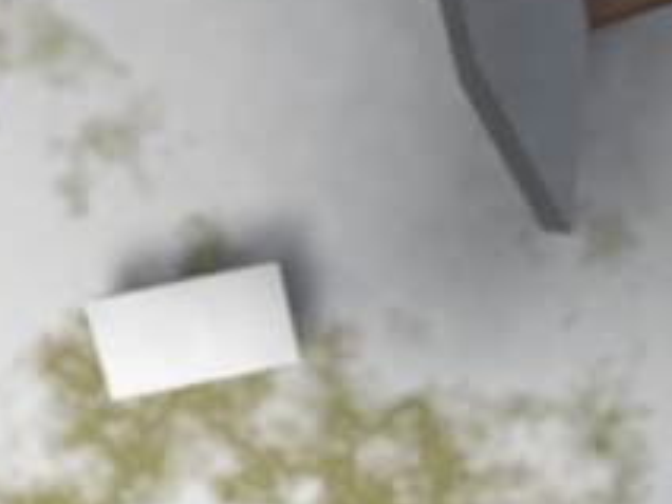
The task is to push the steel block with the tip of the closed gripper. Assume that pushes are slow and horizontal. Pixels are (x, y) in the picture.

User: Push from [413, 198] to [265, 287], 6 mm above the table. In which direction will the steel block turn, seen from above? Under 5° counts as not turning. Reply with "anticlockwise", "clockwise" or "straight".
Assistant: straight
